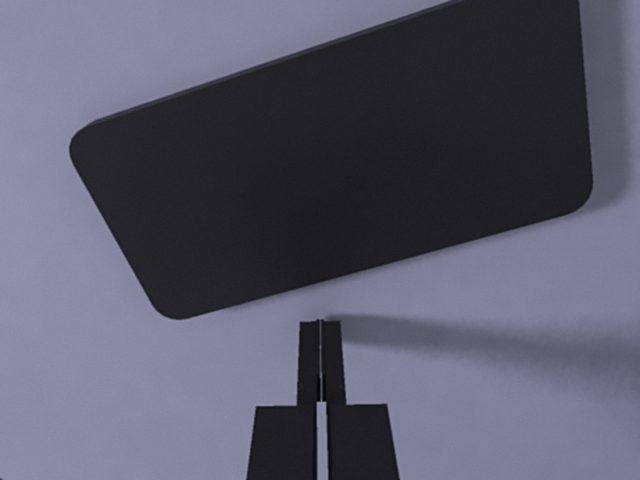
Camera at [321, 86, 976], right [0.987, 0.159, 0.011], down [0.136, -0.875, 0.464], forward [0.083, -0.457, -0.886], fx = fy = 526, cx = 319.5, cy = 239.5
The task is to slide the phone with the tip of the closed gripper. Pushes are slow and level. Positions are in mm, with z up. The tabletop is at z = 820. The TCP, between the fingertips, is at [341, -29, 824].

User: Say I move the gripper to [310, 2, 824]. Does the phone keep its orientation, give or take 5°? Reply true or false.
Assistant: false

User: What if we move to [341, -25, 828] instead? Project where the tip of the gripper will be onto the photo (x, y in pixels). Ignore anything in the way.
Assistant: [323, 329]

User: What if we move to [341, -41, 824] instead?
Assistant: [314, 359]

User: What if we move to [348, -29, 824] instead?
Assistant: [340, 334]

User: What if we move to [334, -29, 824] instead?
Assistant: [299, 329]
